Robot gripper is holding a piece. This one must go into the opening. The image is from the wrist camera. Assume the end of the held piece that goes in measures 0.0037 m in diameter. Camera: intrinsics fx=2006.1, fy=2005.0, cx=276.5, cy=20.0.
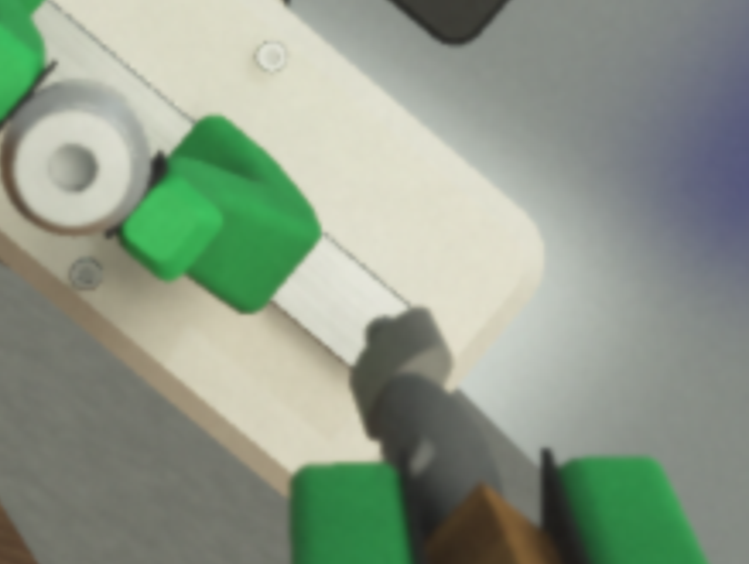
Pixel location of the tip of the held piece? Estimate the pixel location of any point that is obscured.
(383, 333)

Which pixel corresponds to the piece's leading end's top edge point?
(383, 316)

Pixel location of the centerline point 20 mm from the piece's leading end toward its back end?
(418, 417)

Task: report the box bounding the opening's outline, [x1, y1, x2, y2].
[49, 144, 97, 192]

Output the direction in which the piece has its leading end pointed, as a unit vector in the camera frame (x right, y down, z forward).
[-0.09, -0.18, 0.98]

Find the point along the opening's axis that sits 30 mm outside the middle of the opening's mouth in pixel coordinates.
(63, 204)

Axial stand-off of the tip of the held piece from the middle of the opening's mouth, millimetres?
Hard to tell from nearly end-on: roughly 0 to 16 mm. A side view would settle it.

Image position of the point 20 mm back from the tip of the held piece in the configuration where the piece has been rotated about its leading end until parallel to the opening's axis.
(416, 376)

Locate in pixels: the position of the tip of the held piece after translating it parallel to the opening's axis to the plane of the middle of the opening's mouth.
(380, 329)

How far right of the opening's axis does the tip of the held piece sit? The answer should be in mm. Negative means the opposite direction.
27.2

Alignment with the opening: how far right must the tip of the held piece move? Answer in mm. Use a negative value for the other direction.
-27.2

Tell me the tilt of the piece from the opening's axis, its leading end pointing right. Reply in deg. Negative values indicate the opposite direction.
0

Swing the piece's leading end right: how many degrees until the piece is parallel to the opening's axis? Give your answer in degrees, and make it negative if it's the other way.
0

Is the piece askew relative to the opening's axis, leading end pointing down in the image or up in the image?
up

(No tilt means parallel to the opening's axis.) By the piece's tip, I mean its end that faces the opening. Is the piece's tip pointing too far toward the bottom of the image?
No

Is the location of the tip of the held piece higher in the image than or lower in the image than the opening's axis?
lower
